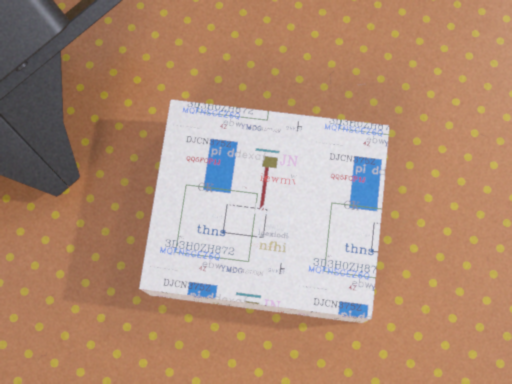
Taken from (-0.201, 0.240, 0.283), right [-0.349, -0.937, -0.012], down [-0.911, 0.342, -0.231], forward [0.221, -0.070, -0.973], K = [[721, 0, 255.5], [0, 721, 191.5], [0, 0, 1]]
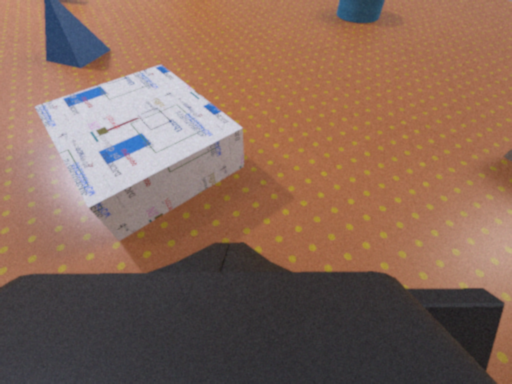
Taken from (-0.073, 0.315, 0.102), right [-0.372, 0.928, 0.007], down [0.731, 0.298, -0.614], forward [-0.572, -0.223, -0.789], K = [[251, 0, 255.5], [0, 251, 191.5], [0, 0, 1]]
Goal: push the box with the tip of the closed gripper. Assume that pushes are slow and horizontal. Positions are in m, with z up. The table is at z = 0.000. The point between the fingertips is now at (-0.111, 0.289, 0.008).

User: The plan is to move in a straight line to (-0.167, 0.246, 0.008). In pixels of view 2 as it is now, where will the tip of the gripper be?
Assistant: (205, 137)

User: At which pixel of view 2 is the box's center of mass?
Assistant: (143, 137)

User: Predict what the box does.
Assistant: It slides, and turns counterclockwise by about 20° (seen from above).
